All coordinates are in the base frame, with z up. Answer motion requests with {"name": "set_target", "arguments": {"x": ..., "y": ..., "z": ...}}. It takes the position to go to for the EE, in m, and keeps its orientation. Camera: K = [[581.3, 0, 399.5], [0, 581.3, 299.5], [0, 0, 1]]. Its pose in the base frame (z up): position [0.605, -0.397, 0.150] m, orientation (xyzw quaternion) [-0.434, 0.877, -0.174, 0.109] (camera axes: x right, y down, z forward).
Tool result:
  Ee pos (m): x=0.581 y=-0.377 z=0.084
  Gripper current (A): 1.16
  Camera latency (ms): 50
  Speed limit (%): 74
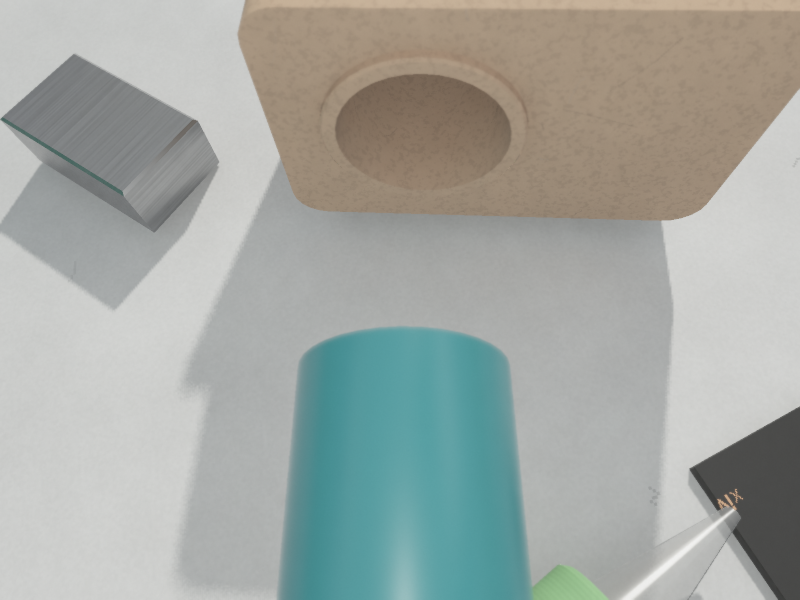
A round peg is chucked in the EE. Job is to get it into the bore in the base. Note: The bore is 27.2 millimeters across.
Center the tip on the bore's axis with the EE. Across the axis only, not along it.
{"name": "set_target", "arguments": {"x": 0.581, "y": -0.377, "z": 0.080}}
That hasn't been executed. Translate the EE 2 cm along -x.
{"name": "set_target", "arguments": {"x": 0.561, "y": -0.377, "z": 0.084}}
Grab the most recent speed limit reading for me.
74%
